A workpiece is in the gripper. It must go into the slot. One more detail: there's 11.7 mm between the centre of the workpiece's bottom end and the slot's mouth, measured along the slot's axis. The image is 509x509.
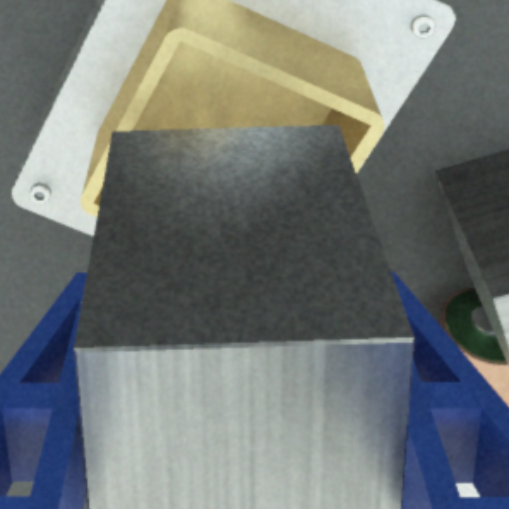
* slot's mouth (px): [229, 165]
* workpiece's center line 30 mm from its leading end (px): [241, 413]
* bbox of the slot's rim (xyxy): [93, 40, 371, 277]
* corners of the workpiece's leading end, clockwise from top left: [112, 130], [338, 123], [332, 307], [123, 314]
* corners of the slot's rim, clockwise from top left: [180, 40], [371, 125], [273, 277], [93, 203]
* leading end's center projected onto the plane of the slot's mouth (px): [225, 171]
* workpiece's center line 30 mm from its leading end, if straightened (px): [232, 419]
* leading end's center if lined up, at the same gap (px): [230, 216]
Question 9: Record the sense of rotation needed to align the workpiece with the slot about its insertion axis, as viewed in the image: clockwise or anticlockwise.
clockwise
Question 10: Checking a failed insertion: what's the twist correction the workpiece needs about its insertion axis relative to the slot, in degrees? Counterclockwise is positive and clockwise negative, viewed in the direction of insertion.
-27°
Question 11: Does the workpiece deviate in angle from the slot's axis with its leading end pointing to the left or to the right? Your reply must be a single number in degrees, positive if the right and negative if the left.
-2
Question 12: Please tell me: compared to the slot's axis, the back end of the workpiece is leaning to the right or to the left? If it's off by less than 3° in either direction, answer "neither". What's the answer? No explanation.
neither
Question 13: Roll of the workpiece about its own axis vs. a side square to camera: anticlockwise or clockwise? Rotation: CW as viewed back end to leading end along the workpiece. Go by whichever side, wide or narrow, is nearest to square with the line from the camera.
clockwise
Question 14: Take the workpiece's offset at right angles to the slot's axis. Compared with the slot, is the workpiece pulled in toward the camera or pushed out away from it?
Pushed out
